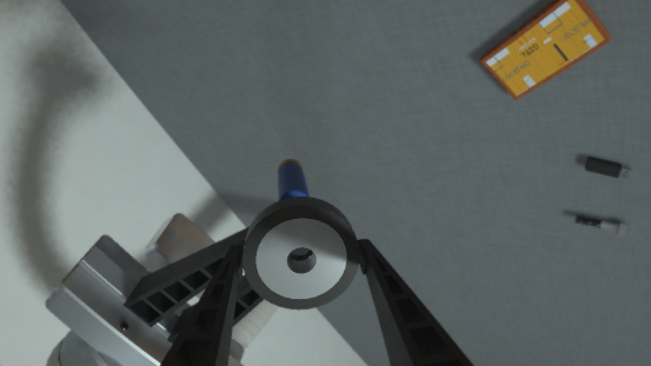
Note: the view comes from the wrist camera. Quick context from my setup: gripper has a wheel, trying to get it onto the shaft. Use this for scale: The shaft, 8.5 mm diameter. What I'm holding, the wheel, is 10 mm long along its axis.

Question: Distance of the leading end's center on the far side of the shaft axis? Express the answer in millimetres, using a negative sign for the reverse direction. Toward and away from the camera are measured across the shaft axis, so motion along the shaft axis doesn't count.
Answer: +1.3
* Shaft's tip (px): (299, 245)
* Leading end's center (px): (300, 248)
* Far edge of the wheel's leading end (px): (305, 295)
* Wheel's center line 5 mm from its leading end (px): (300, 254)
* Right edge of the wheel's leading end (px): (354, 241)
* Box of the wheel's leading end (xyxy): [244, 195, 354, 295]
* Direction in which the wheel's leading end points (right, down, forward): [0.08, -0.23, 0.97]
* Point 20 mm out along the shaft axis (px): (302, 270)
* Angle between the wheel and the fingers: 5 degrees
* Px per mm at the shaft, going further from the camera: 2.4
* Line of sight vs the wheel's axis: 25 degrees
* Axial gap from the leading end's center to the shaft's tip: 0.2 mm
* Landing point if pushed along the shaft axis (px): (300, 248)
